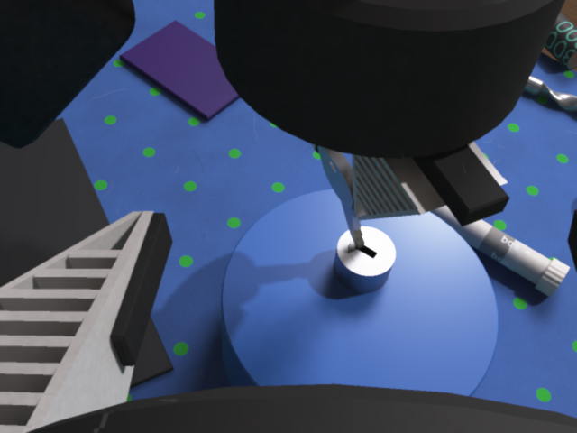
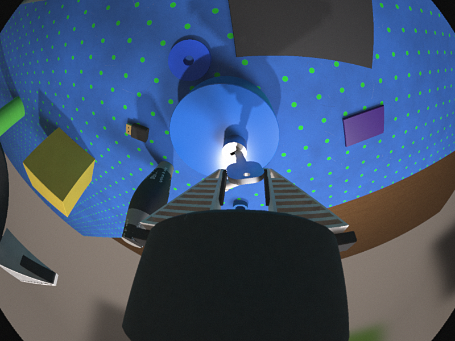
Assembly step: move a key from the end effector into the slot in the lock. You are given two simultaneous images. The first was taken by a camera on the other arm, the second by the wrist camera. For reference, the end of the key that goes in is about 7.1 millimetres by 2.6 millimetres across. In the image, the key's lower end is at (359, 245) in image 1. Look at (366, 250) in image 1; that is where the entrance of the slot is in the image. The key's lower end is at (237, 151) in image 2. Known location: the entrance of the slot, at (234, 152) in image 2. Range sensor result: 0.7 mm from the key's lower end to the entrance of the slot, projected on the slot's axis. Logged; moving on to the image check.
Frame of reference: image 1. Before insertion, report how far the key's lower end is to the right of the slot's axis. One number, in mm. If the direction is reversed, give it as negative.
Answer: -2.7
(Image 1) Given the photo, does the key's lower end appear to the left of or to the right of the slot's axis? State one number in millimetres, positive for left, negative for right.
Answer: 2.7
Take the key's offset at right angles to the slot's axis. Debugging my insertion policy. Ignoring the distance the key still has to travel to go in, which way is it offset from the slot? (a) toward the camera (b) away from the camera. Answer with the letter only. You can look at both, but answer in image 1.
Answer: b
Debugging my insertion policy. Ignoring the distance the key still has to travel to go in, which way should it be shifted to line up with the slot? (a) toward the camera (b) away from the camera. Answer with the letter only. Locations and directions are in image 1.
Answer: a
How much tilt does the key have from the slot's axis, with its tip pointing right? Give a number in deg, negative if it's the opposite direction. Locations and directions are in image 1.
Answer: 18
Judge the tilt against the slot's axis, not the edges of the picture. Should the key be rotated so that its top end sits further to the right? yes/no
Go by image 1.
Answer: yes
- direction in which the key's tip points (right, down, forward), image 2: [-0.09, -0.46, 0.88]
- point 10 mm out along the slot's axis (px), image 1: (371, 234)
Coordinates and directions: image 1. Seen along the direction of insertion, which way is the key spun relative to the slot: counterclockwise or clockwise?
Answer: It's spun clockwise.
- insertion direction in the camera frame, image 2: [0.09, -0.67, 0.74]
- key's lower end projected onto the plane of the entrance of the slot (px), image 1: (359, 246)
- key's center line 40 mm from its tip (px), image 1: (338, 167)
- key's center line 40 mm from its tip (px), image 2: (246, 175)
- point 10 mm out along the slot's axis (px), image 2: (233, 160)
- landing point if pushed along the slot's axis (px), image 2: (237, 151)
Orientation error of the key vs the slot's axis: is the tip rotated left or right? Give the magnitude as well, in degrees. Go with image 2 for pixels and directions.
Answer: left, 9 degrees
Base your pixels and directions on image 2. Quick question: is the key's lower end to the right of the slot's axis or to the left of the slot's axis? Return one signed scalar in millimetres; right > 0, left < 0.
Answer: 2.3
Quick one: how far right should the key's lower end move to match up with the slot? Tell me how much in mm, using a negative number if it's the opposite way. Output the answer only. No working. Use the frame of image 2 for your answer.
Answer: -2.3
